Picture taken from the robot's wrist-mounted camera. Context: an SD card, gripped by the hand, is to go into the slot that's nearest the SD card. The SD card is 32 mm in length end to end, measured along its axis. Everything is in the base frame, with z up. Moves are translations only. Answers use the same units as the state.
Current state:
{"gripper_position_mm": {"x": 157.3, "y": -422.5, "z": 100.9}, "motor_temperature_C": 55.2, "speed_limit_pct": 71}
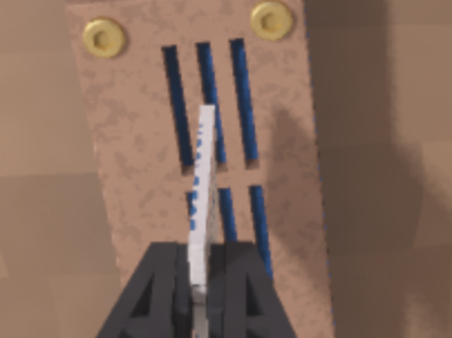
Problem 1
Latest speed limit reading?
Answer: 71%
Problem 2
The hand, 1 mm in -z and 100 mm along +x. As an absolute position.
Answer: {"x": 257.3, "y": -422.5, "z": 99.9}
